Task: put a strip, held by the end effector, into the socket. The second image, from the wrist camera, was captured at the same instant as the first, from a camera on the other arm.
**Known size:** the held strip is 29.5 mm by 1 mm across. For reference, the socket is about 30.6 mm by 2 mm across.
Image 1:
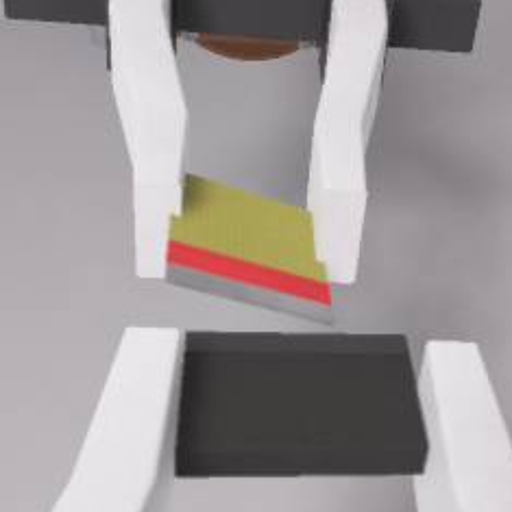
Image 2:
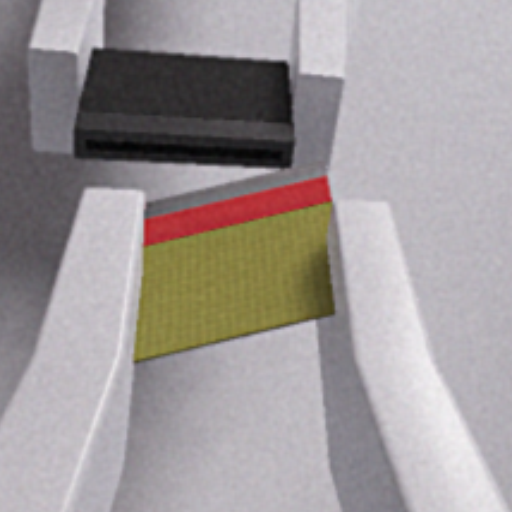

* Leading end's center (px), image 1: [252, 303]
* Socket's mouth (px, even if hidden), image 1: [296, 345]
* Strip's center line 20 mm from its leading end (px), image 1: [249, 228]
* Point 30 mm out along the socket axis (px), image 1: [289, 237]
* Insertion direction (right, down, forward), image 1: [0.12, 0.57, -0.81]
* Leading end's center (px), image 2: [230, 184]
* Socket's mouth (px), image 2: [185, 151]
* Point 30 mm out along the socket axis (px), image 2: [176, 292]
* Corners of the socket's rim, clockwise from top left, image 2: [86, 140], [282, 151], [280, 161], [86, 151]
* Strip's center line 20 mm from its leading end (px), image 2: [234, 275]
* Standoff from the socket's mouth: 9 mm
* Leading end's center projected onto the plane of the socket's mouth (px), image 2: [230, 148]
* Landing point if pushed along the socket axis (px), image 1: [252, 338]
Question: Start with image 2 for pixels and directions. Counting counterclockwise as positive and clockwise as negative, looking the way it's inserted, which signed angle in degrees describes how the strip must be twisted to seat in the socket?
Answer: -19°
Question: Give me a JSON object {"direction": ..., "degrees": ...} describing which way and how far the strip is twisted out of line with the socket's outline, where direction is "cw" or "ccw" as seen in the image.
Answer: {"direction": "ccw", "degrees": 19}
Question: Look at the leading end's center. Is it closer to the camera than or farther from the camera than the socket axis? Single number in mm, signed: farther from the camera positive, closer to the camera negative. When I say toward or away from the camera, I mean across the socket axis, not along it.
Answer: -1
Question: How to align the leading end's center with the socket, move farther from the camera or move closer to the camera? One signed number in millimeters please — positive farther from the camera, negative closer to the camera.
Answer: 1
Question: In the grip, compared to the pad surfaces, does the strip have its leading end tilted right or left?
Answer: Left
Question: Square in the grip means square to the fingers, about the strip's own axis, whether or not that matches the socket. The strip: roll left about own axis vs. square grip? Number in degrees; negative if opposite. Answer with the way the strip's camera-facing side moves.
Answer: 19
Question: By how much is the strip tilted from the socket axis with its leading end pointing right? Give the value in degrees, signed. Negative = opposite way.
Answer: -2
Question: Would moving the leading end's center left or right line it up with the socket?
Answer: Left
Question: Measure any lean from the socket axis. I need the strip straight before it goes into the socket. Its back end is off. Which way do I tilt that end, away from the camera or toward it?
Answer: Away from the camera.
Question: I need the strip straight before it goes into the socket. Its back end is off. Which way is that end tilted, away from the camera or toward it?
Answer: Toward the camera.
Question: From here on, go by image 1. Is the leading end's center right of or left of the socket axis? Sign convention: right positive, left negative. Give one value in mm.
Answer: -7
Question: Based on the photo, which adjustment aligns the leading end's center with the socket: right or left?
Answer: Right
